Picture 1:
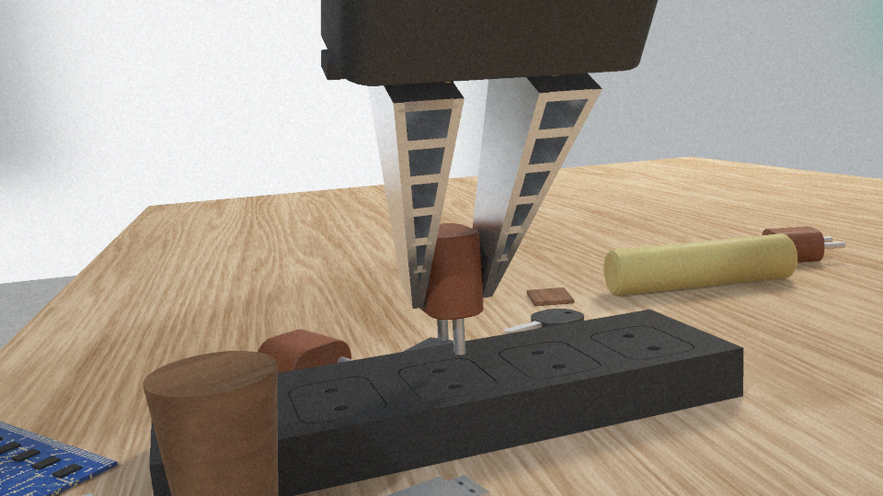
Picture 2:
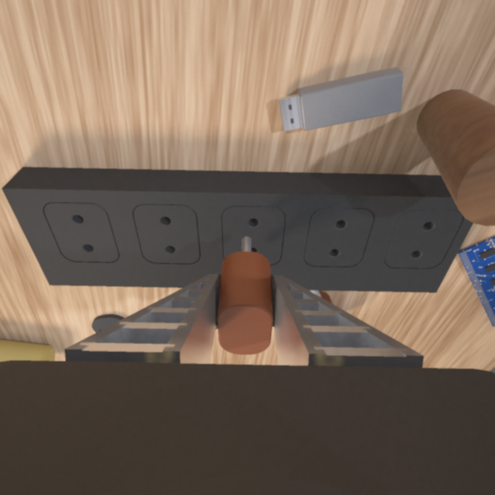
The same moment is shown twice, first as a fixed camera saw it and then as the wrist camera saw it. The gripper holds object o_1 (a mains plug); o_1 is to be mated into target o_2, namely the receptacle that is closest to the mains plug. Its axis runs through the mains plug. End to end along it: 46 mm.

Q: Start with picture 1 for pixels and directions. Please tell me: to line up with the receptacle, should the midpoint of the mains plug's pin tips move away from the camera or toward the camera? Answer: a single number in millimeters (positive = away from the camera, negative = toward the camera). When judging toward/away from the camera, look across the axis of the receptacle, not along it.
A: -2.0
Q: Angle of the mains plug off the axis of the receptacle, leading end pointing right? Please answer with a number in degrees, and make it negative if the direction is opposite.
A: 0
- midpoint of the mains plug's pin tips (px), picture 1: (451, 347)
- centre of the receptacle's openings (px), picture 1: (446, 377)
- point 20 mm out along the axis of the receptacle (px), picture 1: (443, 328)
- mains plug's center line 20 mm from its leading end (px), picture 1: (448, 297)
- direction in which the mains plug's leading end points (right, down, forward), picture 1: [0.06, 0.98, 0.19]
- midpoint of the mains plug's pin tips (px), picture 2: (246, 254)
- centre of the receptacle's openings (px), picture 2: (252, 237)
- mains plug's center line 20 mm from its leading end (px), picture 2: (245, 283)
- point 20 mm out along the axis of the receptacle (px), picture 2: (253, 264)
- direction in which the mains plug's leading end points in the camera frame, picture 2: [0.01, -0.66, 0.76]
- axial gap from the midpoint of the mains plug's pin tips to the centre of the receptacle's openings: 11.5 mm
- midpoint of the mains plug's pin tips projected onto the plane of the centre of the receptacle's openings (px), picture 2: (246, 239)
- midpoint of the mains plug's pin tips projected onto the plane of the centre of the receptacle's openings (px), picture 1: (453, 375)
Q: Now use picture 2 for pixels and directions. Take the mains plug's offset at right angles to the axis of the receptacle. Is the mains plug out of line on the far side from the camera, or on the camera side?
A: On the far side from the camera, 1.0 mm.
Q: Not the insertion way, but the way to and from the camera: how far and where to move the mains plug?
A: 1.0 mm closer to the camera
